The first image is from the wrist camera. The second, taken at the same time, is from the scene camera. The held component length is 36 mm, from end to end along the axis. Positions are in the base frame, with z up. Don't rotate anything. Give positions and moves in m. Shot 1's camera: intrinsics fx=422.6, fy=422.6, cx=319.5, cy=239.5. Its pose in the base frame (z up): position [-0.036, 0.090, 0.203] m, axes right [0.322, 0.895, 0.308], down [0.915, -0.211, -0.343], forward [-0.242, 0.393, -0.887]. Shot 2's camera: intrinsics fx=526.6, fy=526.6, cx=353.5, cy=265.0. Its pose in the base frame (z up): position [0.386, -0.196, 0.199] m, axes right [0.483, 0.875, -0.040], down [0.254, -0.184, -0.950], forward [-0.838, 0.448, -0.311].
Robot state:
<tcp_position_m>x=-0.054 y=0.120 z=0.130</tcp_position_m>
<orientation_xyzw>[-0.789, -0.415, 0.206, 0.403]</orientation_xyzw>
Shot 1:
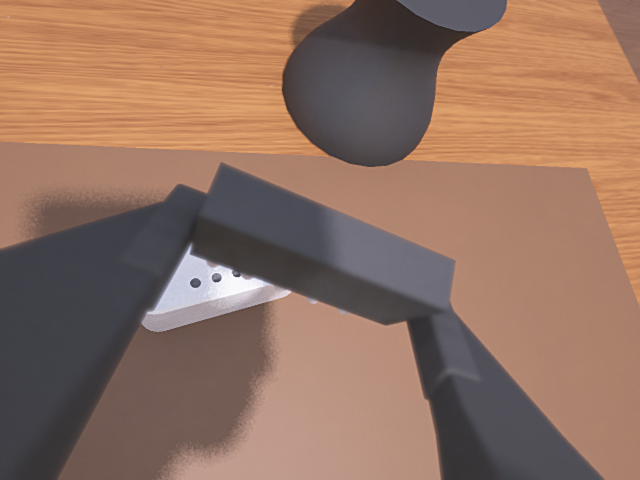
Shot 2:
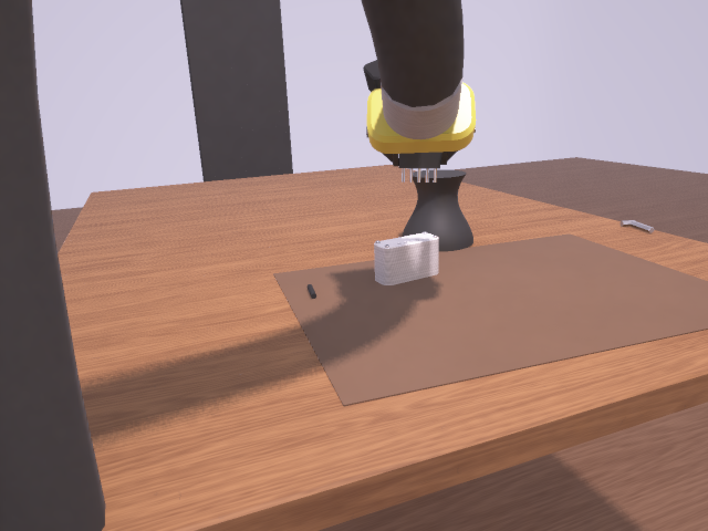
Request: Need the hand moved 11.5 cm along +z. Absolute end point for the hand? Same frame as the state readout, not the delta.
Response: x=-0.054 y=0.120 z=0.245
